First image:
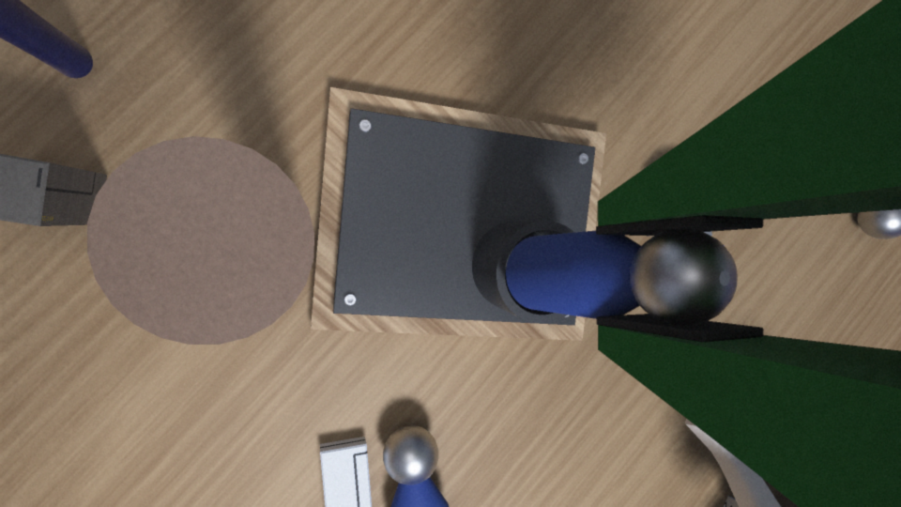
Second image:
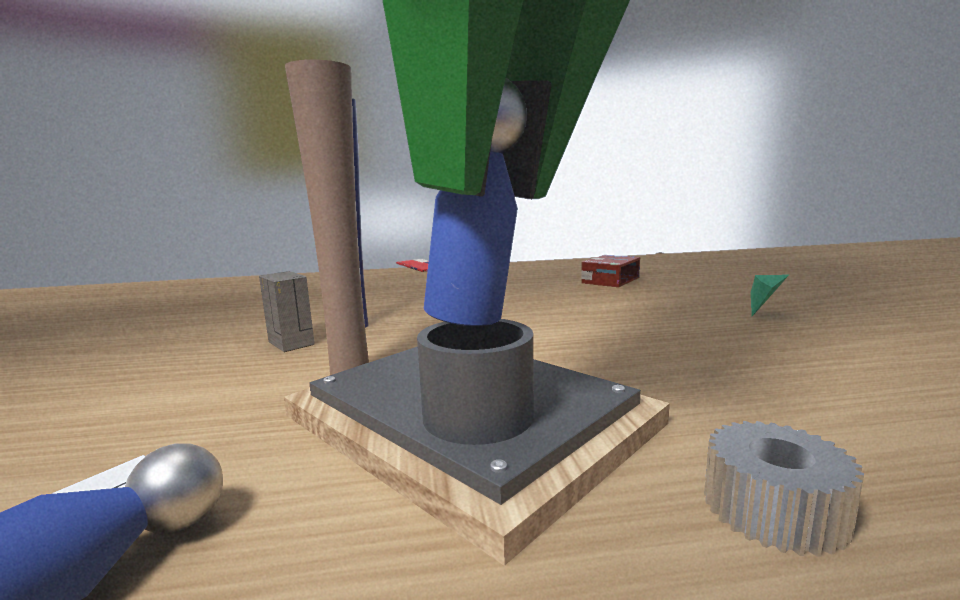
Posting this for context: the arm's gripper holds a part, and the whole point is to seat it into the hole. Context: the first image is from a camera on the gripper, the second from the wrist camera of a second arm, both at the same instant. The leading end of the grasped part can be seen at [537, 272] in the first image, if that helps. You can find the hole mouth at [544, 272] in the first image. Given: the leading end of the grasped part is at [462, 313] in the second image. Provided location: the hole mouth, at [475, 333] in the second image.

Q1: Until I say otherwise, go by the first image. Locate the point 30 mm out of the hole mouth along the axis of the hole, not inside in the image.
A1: [591, 283]

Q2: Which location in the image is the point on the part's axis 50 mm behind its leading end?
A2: [654, 276]

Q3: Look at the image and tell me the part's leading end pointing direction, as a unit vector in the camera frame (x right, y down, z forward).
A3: [-0.39, 0.00, 0.92]

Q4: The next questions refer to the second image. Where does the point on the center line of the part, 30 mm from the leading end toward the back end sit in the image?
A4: [475, 215]

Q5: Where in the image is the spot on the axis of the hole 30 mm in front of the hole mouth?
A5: [471, 234]

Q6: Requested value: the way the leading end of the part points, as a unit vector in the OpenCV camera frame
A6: [-0.13, 0.96, 0.26]

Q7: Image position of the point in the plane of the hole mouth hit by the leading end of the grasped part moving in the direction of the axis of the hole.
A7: [463, 330]

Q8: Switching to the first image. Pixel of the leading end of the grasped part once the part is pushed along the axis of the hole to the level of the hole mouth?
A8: [530, 271]

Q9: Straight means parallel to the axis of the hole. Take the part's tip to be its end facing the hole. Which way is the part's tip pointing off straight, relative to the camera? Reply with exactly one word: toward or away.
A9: toward

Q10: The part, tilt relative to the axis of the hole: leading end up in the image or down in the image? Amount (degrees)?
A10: Down, 6.6°

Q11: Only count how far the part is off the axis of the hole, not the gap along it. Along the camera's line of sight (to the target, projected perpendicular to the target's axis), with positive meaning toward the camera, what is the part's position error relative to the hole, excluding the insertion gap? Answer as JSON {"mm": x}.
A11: {"mm": 5.3}

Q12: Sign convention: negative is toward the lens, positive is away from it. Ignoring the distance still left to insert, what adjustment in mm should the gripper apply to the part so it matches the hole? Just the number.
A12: 5.3
